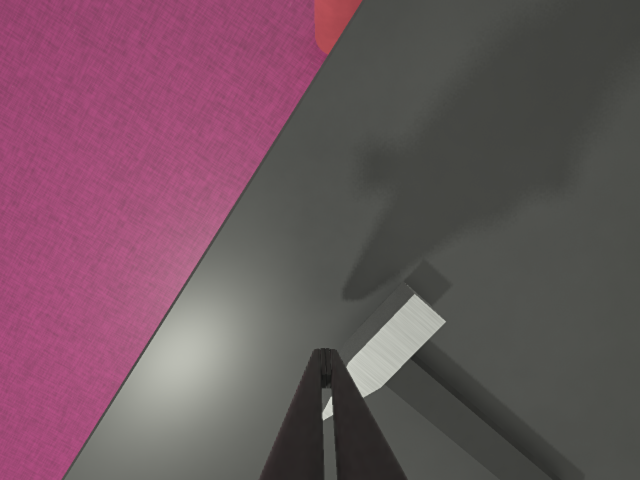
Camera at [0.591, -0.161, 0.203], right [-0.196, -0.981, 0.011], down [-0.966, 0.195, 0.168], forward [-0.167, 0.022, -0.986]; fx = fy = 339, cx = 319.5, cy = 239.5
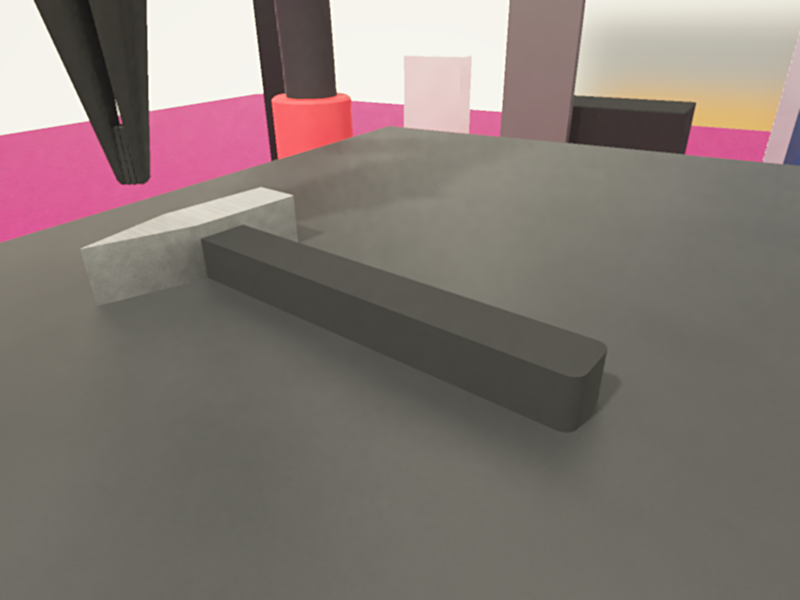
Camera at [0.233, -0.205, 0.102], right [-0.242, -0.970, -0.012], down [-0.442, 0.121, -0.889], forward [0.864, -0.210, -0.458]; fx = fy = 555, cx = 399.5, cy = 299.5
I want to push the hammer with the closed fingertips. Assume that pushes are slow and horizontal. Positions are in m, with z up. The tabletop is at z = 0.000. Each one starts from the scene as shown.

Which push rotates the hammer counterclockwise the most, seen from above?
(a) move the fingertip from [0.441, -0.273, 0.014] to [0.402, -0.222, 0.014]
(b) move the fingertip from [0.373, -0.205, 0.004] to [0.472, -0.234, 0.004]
(b)

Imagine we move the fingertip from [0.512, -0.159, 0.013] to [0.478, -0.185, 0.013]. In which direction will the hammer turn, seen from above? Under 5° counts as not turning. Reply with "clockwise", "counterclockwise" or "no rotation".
no rotation

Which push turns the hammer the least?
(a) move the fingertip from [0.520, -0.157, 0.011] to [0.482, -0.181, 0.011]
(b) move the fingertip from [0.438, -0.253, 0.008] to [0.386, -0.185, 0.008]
(a)

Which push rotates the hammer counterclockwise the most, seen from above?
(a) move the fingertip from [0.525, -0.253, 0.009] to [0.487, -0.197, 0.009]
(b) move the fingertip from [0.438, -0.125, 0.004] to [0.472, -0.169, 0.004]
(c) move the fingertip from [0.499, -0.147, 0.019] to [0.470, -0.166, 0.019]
(c)

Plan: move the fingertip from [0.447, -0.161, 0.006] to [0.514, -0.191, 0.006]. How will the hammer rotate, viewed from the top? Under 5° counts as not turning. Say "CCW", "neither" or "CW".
CW

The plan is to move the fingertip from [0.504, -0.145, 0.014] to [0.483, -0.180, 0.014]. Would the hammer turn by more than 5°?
No.

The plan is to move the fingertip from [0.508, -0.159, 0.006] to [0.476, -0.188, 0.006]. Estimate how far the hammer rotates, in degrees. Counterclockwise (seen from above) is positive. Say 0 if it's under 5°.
0

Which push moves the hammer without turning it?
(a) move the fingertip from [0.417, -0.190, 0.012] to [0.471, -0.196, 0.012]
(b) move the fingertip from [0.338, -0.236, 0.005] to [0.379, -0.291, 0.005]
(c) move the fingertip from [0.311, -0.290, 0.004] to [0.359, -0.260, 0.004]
(c)

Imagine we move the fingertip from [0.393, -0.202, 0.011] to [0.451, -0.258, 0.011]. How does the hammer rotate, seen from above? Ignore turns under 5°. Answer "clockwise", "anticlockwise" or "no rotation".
anticlockwise

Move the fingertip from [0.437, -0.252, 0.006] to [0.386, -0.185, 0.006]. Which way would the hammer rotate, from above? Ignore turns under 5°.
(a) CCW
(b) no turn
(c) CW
c

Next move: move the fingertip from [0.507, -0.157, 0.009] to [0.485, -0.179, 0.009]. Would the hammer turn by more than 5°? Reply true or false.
false

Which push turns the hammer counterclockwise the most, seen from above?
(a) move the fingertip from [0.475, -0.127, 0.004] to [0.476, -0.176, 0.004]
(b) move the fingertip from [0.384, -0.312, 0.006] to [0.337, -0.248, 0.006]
(a)
